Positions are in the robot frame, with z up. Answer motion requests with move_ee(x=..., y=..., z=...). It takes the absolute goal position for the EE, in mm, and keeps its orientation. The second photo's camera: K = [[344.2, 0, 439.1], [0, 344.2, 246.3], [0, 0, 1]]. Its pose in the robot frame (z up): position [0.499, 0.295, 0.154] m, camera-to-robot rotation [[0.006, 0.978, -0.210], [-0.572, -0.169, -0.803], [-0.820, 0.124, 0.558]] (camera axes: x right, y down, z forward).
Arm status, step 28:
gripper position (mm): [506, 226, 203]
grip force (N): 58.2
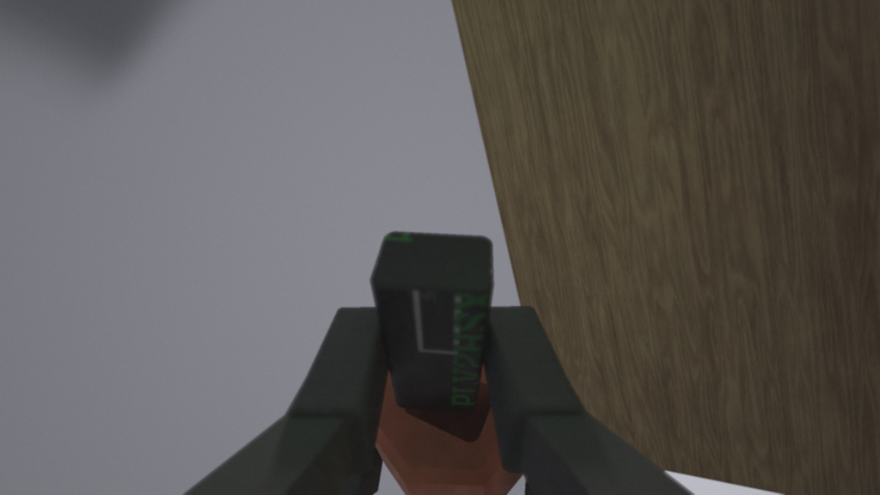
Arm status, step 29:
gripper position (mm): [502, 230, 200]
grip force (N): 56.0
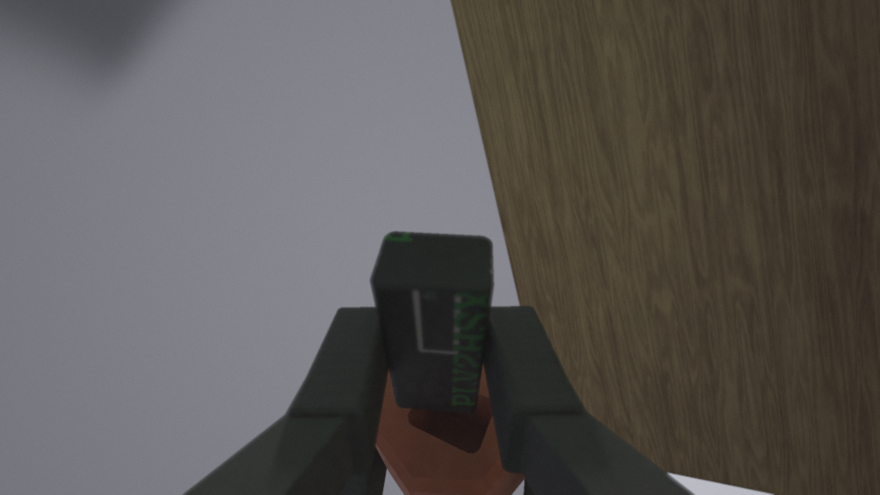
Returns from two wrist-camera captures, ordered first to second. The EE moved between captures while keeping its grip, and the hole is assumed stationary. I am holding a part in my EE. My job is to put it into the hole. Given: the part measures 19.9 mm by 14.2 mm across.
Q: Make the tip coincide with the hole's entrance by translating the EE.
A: move_ee(x=511, y=221, z=202)
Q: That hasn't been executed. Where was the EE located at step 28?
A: [506, 226, 203]
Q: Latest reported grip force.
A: 56.0 N
